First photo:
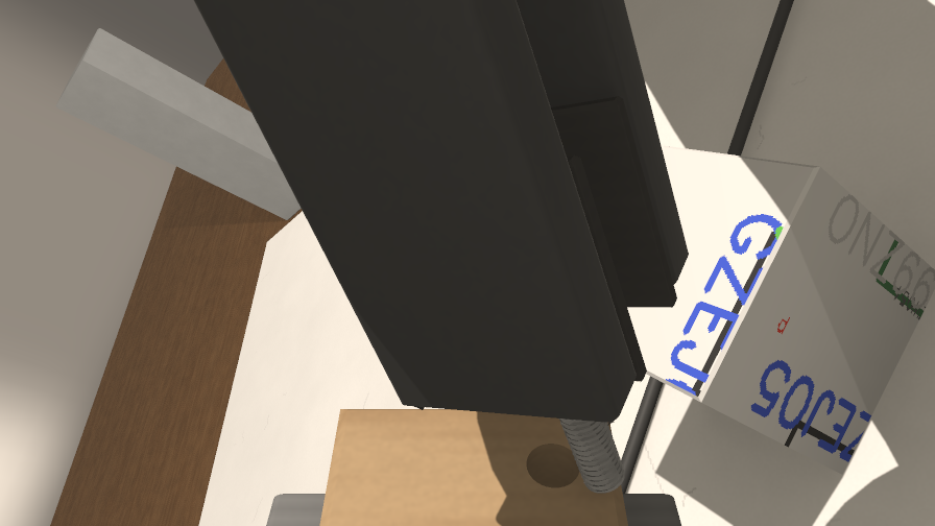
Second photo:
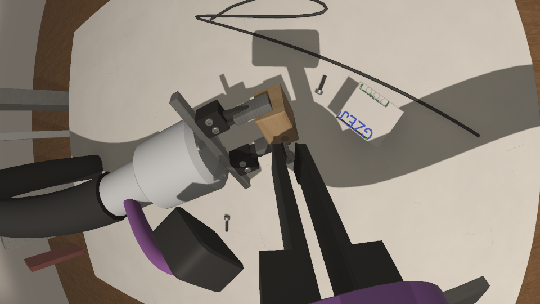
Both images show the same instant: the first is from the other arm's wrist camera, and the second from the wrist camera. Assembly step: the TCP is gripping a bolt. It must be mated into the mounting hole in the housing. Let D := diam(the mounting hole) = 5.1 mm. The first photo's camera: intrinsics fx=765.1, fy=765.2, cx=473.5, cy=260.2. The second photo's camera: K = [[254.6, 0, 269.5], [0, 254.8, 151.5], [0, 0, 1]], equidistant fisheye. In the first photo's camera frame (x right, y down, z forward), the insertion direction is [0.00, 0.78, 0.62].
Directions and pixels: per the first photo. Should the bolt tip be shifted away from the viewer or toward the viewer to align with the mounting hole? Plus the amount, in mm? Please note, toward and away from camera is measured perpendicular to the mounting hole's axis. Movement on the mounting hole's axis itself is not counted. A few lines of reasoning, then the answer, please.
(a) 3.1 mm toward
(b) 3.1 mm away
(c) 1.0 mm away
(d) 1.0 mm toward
The first photo: tip at (604, 477), mounting hole at (553, 465)
The second photo: tip at (284, 144), mounting hole at (285, 138)
Let g be the gap along the axis, d the offset away from the first photo's camera, and s the offset to the right in the first photo
s ≈ 5.0 mm
In the first photo it looks -0.5 mm out along the axis: 0.6 g + 0.8 d - 0.04 s = -0.5
In the second photo it looks -0.9 mm across the axis (right is positive): 1.0 d + 0.03 s = -0.9
Solving: g = 0.9 mm, d = -1.0 mm
=> c
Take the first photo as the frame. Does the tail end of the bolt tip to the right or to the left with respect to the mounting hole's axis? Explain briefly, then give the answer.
Tip at (604, 477)
10 mm back along its center line: (575, 398)
If it were straight, that would be at (617, 406)
The difference has a component of 42.9 px to the left
At about 11.76 px/mm, that's 42.9 / 11.76 = 3.6 mm
Its tail end leans asin(3.6 / 10) = 21° that way, so its tip points to the right
=> left
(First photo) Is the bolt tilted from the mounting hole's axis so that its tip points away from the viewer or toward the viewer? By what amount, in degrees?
toward, 5°
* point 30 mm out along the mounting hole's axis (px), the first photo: (579, 207)
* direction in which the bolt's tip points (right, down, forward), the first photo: [0.34, 0.82, 0.45]
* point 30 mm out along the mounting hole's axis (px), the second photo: (290, 174)
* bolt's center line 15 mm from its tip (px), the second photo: (287, 154)
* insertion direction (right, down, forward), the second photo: [-0.07, -0.74, 0.67]
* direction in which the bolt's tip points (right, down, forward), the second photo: [-0.07, -0.44, 0.90]
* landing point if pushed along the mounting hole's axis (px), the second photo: (284, 143)
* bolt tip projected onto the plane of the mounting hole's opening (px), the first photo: (603, 483)
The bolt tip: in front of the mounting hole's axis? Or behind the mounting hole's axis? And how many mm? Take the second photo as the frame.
behind, 5.0 mm
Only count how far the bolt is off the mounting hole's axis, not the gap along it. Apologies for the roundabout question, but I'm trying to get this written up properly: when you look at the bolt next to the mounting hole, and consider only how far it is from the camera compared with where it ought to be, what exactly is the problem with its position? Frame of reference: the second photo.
It's too far from the camera
